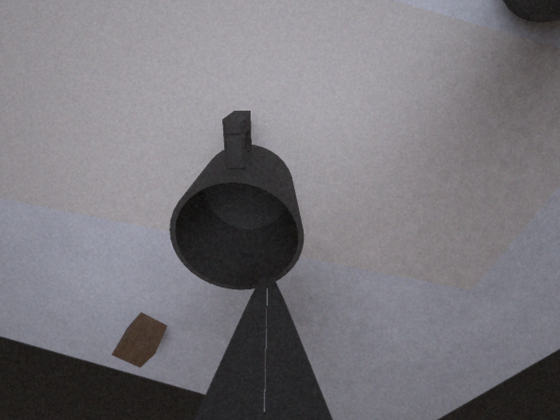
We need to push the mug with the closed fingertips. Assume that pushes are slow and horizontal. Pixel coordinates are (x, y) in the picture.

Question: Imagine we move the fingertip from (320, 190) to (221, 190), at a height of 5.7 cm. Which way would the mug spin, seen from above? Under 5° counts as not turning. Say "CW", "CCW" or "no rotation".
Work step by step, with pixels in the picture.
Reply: In the picture, it goes mostly left.
The center of mass is at (243, 200). Projected to the push's height, it's at (240, 213).
The push's line passes above the center of mass.
Pushing left, above the center of mass, turns it counterclockwise.
Answer: CCW
